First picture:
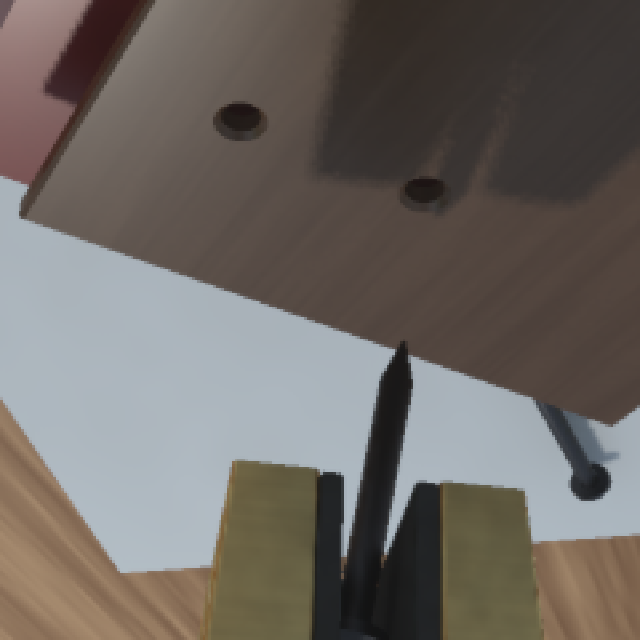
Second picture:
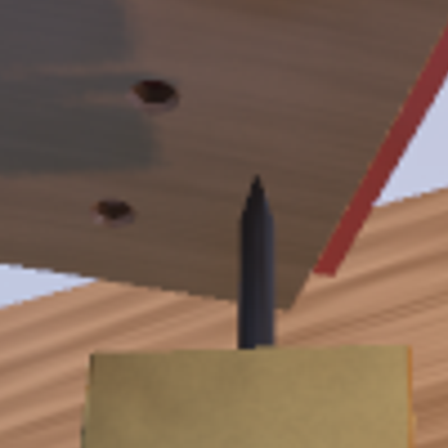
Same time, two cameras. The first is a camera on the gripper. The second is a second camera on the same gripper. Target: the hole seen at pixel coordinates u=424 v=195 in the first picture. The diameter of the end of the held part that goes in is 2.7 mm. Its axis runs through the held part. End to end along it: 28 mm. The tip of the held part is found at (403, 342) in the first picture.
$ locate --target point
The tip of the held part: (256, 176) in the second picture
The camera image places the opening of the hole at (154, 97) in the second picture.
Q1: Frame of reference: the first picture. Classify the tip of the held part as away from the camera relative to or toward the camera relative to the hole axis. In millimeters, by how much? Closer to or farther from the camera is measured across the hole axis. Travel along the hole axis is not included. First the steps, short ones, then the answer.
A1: The first picture: tip at (403, 342), hole at (424, 195)
The second picture: tip at (256, 176), hole at (154, 97)
Let g be the gap along the axis, d the offset away from the first picture's camera, and s the offset to the right in the first picture
s ≈ -1.6 mm
In the first picture it looks 11.6 mm out along the axis: 0.75 g + 0.66 d + 0.01 s = 11.6
In the second picture it looks 8.1 mm across the axis (right is positive): 0.93 d - 0.37 s = 8.1
Solving: g = 8.4 mm, d = 8.1 mm
Final answer: away, 8.1 mm

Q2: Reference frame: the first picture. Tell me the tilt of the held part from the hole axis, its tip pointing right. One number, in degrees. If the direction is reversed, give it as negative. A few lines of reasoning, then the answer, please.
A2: Tip at (403, 342)
20 mm back along its center line: (365, 553)
If it were straight, that would be at (402, 559)
The difference has a component of 37.1 px left
At about 13.44 px/mm, that's 37.1 / 13.44 = 2.8 mm
Its back end leans asin(2.8 / 20) = 8° that way, so its tip points right
Final answer: 8

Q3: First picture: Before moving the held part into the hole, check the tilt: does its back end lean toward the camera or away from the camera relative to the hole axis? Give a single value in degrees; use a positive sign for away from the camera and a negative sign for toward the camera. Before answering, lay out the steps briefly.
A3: If it were straight, the held part would be seen about 54° from end-on
It's seen about 53° from end-on
Its back end leans 54 - 53 = 1° toward the camera, so its tip points away from the camera
Final answer: -1
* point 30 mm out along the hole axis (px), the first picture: (425, 525)
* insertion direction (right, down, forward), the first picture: [0.07, -0.87, 0.49]
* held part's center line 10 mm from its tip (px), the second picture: (257, 296)
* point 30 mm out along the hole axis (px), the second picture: (134, 431)
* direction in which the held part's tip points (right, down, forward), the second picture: [0.04, -0.93, 0.37]
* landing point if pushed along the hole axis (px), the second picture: (257, 91)
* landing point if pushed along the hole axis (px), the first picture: (404, 260)

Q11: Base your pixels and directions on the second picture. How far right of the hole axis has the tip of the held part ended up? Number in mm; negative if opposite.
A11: 8.1

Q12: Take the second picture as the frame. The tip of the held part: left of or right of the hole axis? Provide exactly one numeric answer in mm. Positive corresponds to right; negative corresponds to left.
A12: 8.1
